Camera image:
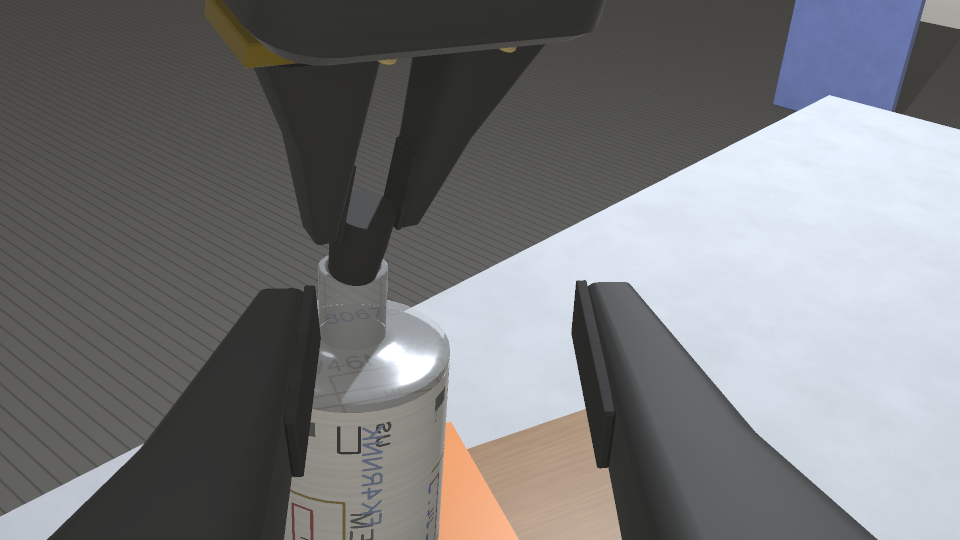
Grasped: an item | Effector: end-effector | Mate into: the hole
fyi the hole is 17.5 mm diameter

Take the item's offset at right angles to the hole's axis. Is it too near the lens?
Yes
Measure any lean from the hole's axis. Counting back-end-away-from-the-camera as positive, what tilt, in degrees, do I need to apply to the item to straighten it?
12 degrees
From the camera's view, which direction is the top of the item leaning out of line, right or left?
Right
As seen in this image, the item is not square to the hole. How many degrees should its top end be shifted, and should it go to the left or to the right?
9 degrees, to the left
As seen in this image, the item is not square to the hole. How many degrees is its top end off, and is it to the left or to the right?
9 degrees, to the right
